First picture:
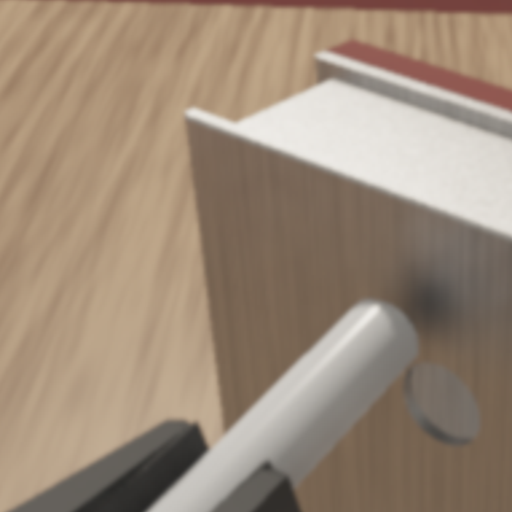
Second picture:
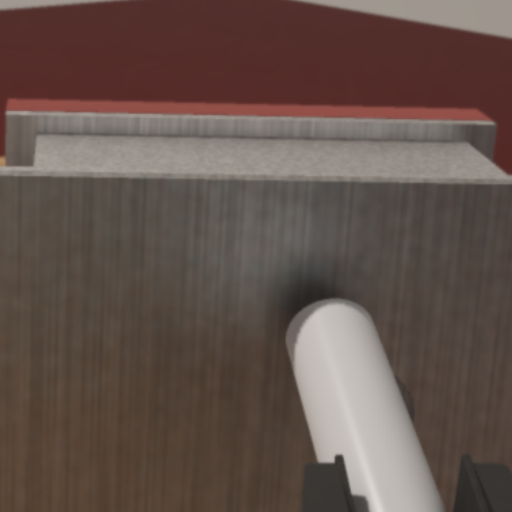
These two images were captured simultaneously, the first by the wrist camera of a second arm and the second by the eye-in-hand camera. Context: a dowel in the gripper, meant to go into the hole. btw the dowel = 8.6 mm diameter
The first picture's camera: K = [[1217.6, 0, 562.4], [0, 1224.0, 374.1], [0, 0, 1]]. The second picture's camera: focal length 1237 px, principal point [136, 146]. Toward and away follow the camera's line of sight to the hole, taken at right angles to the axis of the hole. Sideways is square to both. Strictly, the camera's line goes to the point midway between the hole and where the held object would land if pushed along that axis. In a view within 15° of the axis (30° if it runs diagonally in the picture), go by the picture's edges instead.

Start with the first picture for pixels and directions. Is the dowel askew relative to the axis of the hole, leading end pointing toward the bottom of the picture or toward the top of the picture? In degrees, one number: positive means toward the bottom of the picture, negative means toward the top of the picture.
-8

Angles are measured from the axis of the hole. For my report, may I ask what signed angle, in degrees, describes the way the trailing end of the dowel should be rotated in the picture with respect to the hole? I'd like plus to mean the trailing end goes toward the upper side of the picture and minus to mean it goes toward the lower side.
+8°

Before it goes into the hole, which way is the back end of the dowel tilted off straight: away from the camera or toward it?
The back end is tilted 9° away from the camera.

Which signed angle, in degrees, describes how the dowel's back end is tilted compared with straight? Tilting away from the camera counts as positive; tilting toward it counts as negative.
+9°

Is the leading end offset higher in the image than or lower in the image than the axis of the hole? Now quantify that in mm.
higher, 10.5 mm
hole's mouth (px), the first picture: [440, 404]
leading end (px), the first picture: [392, 325]
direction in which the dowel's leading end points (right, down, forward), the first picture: [0.52, -0.64, 0.57]
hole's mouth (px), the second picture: [360, 416]
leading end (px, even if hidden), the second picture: [328, 329]
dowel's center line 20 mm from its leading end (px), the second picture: [374, 472]
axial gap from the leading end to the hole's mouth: 2.8 mm
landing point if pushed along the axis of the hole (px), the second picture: [322, 318]
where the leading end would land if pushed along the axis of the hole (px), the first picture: [407, 314]
